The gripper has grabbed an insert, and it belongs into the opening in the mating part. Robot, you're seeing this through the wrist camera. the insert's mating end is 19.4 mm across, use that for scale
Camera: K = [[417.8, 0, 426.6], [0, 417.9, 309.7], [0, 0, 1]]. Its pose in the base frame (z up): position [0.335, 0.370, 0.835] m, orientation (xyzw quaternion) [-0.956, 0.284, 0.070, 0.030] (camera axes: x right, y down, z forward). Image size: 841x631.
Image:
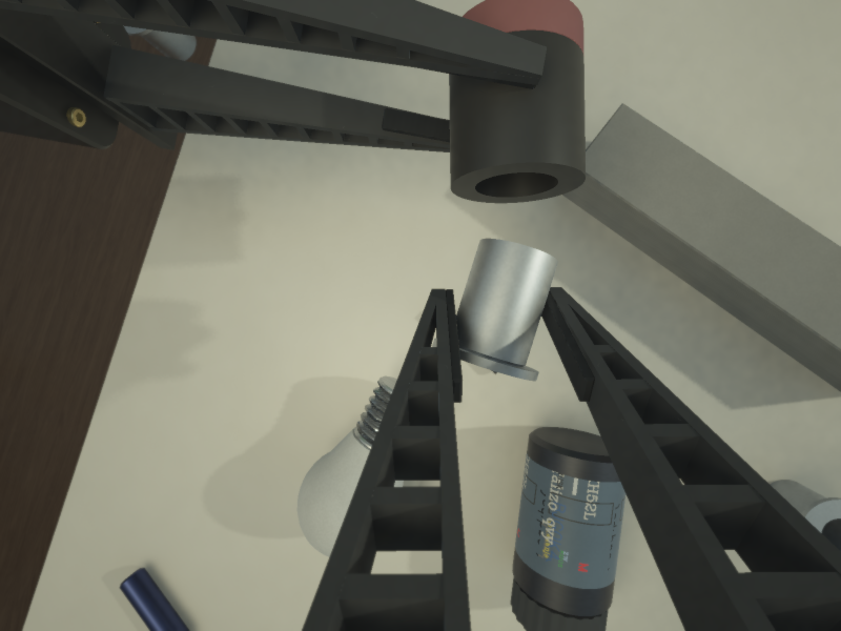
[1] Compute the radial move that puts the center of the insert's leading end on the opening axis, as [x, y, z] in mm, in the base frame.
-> [-0.1, 0.1, -2.7]
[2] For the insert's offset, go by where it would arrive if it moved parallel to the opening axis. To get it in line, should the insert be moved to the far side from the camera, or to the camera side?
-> To the far side from the camera, 2.7 mm.
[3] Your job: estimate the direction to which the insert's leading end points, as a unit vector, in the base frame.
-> [0.77, 0.64, -0.02]
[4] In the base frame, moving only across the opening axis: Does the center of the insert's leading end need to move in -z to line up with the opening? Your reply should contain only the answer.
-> yes
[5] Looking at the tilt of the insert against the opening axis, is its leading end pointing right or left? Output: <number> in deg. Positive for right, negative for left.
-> +18
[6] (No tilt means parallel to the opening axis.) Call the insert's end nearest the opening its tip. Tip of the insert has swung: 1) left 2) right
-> 2
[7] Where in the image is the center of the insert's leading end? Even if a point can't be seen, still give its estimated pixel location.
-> (518, 252)
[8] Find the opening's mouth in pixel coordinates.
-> (515, 186)
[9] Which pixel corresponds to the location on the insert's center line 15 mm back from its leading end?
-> (499, 311)
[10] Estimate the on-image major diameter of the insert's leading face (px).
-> 81
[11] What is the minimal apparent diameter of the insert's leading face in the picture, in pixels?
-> 15
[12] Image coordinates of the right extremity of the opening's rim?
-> (558, 182)
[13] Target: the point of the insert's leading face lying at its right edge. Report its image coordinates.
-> (558, 262)
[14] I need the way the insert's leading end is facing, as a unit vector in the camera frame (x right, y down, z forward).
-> [0.30, -0.95, -0.01]
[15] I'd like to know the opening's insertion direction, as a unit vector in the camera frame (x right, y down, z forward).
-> [-0.01, -1.00, 0.01]
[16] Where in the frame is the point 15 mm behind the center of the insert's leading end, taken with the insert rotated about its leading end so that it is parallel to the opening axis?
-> (518, 313)
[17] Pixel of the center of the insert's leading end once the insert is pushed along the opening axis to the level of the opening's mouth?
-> (517, 182)
